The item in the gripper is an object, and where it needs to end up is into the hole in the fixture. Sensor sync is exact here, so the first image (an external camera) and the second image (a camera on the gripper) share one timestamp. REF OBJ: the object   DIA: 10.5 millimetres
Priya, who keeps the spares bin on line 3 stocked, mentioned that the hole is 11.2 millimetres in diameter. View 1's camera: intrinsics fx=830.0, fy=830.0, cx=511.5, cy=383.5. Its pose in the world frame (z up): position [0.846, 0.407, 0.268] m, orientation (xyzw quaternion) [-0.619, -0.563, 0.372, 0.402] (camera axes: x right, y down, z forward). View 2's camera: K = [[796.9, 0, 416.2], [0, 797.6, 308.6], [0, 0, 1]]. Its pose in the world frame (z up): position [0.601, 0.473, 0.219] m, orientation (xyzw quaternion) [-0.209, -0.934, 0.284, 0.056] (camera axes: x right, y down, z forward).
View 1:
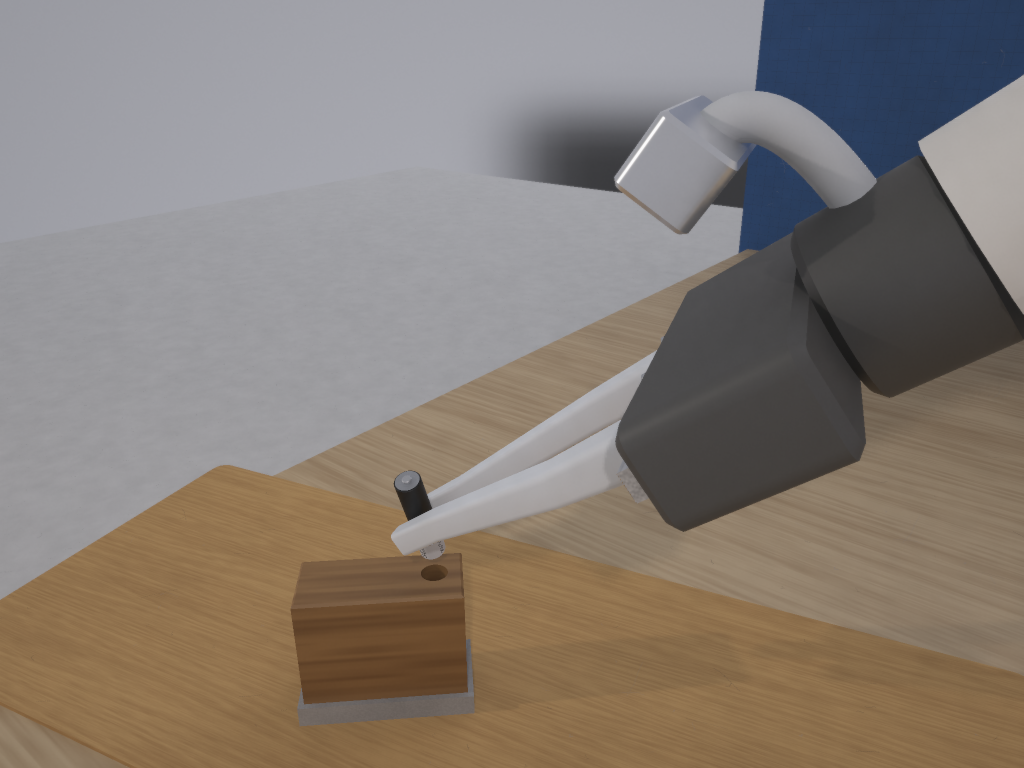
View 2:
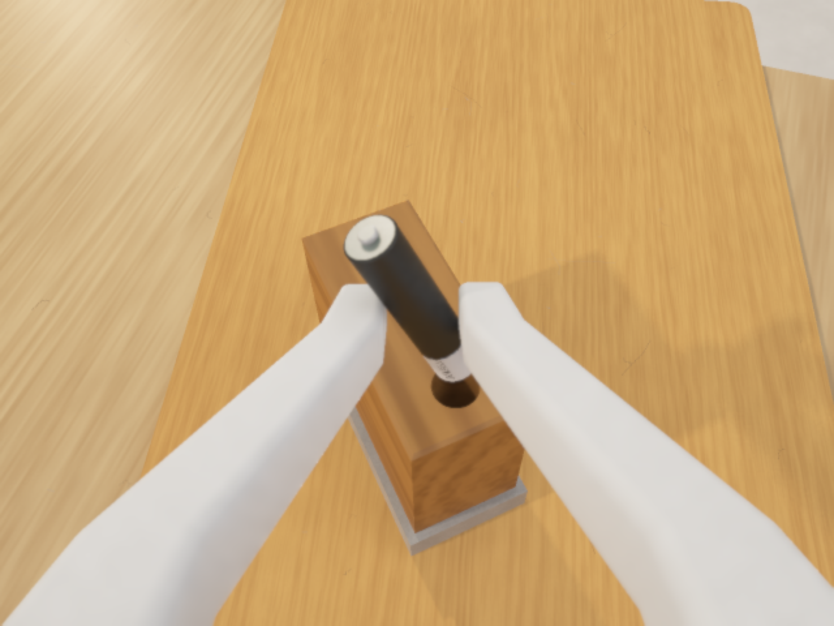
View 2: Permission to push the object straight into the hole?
Not yet. Swing the object's top 22° right, pivoting on its bottom. Then slide it straight in.
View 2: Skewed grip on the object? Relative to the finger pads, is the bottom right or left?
right
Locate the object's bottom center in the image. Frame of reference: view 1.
(433,549)
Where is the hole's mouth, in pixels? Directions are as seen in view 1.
(434,572)
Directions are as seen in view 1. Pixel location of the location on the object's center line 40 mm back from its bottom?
(409,487)
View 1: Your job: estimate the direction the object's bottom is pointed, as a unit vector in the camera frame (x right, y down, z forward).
[0.15, 0.72, 0.68]
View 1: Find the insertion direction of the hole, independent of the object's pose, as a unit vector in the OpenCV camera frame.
[0.01, 0.92, 0.40]
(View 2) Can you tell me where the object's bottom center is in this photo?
(457,360)
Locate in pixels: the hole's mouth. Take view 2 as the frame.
(455,386)
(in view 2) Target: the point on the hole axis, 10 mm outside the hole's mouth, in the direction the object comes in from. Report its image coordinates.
(456,364)
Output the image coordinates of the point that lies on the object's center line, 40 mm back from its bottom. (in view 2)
(379,250)
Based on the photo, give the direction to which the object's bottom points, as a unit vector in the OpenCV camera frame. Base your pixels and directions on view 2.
[0.38, 0.53, 0.76]
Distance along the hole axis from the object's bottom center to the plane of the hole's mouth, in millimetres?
12 mm
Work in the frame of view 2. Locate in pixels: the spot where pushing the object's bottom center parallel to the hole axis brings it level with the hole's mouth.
(455,386)
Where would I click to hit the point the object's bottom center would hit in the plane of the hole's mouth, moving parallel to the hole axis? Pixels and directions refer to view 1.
(434,572)
